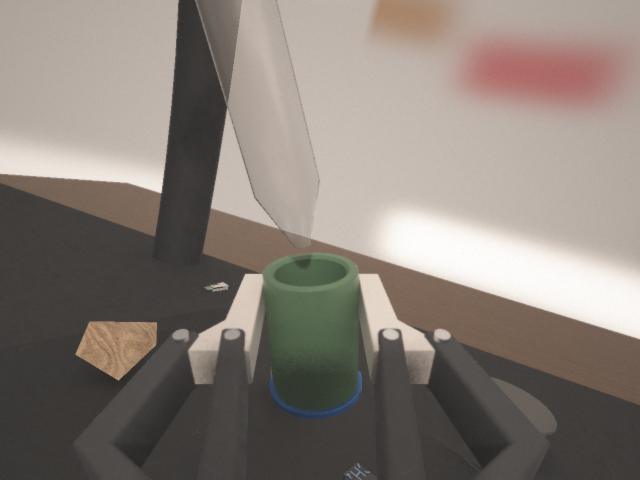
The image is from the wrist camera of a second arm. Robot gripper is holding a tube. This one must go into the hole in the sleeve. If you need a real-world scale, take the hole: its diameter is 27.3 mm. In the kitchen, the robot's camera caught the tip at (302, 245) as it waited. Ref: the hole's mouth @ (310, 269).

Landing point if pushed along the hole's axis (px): (304, 270)
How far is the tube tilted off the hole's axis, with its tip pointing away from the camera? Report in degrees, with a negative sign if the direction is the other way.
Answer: -2
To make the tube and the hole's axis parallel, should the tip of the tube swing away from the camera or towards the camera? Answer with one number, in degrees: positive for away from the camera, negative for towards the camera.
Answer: 2
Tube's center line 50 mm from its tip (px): (264, 102)
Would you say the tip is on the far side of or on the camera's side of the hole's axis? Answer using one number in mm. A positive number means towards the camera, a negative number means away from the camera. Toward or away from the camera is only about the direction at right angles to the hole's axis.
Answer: 1.0
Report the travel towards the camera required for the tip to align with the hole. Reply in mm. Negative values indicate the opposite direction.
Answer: -1.0
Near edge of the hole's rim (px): (311, 284)
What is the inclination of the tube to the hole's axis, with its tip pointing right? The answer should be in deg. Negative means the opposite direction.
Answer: 11
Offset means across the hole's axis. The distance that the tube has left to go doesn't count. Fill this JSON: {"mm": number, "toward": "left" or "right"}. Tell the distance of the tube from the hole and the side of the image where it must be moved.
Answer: {"mm": 2.3, "toward": "right"}
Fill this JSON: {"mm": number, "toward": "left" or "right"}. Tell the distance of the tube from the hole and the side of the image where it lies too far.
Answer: {"mm": 2.3, "toward": "left"}
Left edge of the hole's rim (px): (274, 271)
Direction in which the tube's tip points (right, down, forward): [0.24, 0.92, 0.30]
